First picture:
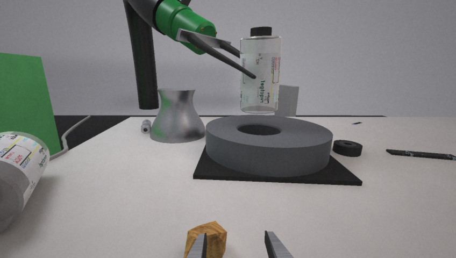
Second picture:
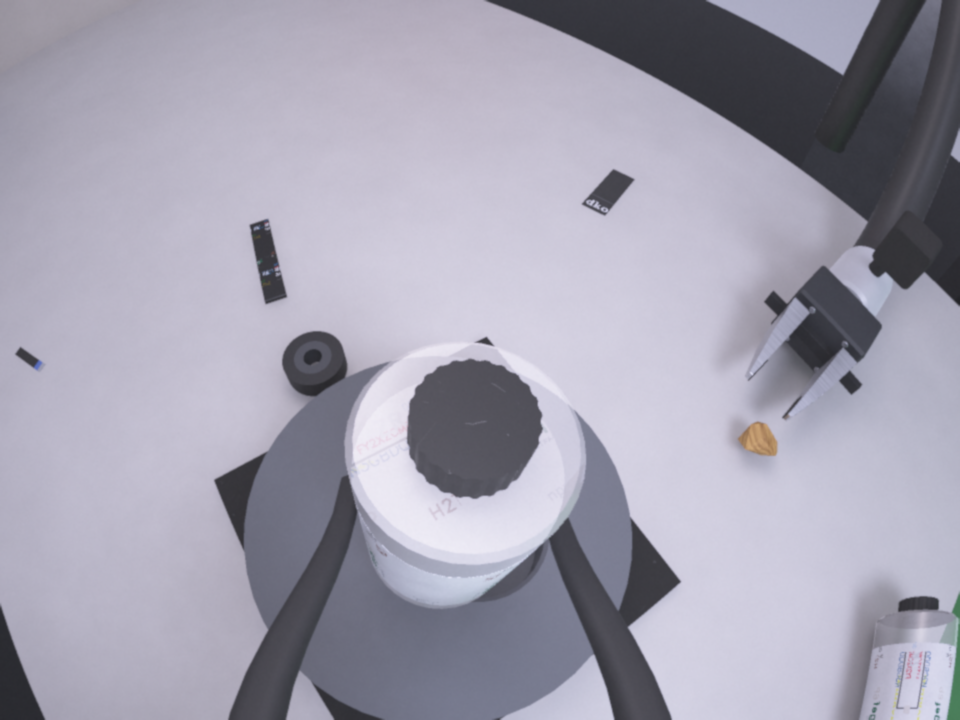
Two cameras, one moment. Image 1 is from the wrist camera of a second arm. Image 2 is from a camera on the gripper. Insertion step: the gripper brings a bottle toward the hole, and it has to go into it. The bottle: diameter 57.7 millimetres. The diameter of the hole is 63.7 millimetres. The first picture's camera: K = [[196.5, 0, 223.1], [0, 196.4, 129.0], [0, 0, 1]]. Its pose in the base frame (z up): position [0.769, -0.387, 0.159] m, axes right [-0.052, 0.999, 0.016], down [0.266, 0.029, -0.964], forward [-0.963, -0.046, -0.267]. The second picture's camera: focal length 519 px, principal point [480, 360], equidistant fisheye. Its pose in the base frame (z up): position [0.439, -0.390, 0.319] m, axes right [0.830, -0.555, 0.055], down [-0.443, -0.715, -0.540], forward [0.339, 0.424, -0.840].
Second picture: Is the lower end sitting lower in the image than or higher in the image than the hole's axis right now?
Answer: lower

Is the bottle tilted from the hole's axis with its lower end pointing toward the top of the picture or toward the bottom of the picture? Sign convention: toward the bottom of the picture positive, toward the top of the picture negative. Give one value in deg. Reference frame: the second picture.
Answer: 0

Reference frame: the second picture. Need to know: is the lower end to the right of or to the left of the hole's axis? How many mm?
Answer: 17.2 mm left

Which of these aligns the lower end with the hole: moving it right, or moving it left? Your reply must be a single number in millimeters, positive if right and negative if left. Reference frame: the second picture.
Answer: 17.2

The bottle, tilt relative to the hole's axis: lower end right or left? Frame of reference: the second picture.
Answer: left

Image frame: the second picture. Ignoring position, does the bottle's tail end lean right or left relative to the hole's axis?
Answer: right
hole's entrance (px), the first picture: [258, 128]
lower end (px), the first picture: [258, 109]
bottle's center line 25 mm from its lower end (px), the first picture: [259, 93]
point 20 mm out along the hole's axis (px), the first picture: [259, 115]
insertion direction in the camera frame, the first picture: [-0.02, 0.96, 0.27]
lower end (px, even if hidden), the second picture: [438, 540]
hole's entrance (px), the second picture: [477, 530]
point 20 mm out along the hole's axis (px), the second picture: [479, 519]
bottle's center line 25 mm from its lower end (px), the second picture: [443, 525]
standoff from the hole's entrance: 25.5 mm
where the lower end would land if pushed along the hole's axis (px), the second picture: [439, 552]
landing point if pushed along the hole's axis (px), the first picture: [257, 125]
